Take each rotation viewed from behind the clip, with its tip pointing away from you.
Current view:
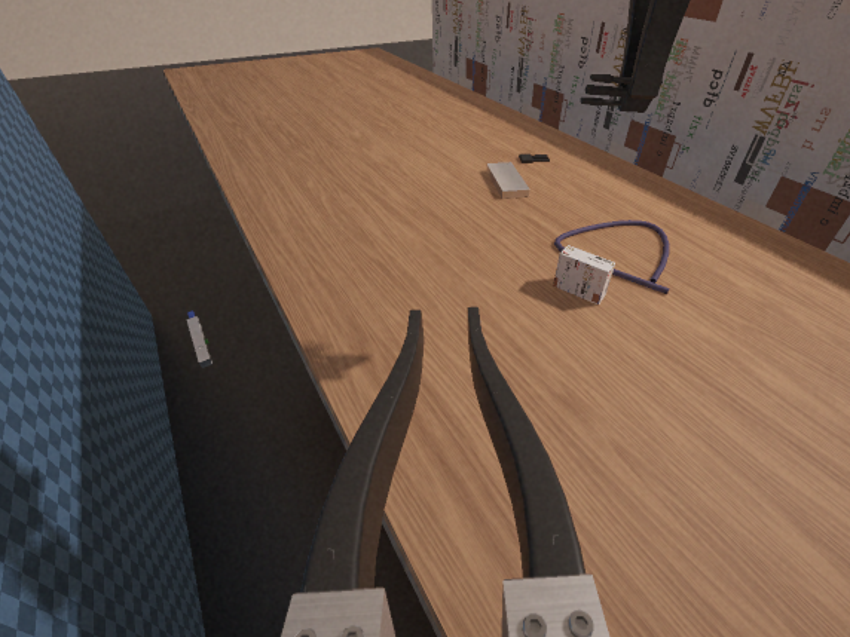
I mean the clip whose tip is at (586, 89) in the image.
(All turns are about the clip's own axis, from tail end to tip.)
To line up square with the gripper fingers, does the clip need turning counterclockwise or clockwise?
Clockwise

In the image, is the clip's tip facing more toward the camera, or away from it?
Toward
